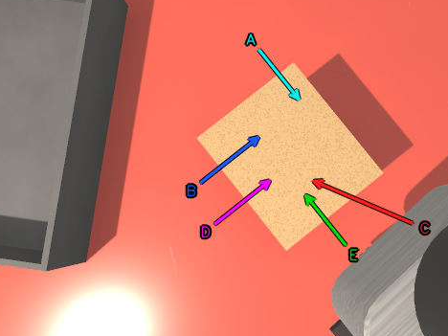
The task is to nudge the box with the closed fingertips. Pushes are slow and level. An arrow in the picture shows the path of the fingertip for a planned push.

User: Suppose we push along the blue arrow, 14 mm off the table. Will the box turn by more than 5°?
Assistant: Yes.
